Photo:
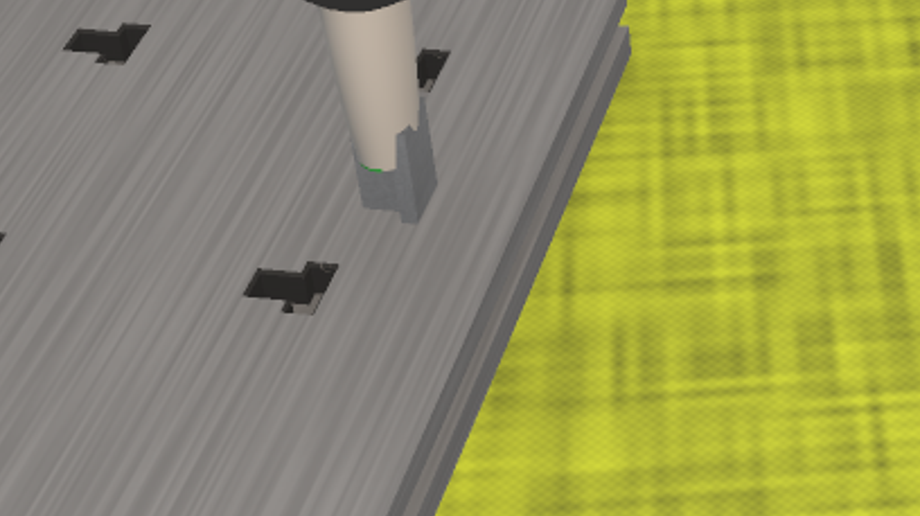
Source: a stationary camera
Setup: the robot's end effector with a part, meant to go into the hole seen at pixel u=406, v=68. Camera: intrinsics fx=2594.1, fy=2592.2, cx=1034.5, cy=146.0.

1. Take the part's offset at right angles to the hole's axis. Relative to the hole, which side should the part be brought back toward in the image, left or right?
Right
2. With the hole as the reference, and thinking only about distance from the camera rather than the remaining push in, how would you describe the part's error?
Closer to the camera than the target
